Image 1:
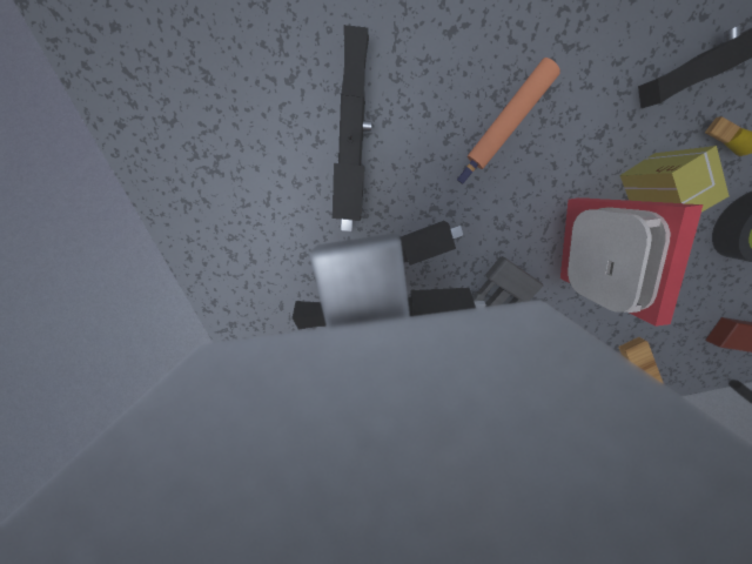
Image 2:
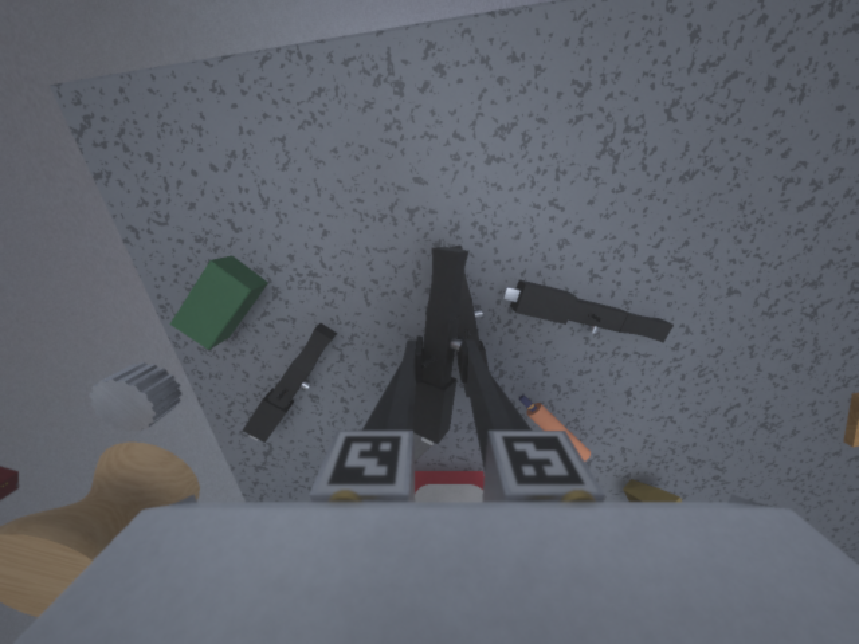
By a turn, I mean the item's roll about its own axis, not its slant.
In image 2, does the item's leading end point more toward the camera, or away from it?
Away
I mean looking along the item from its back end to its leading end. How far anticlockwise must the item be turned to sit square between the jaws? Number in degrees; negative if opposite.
30
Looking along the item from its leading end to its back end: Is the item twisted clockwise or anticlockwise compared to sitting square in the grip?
Anticlockwise
